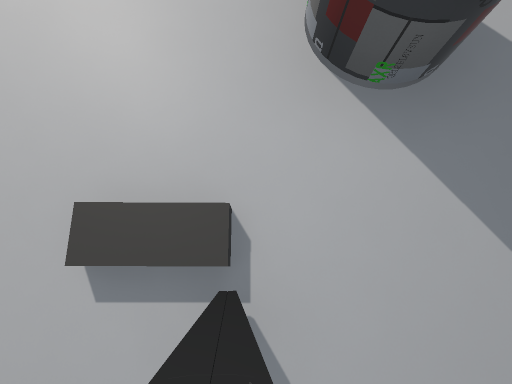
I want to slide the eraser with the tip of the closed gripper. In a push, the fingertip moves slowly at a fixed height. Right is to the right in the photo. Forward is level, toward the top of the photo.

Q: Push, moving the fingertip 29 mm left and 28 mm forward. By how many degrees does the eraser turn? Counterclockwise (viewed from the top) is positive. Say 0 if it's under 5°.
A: 18

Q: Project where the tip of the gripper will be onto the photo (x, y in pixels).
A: (156, 234)
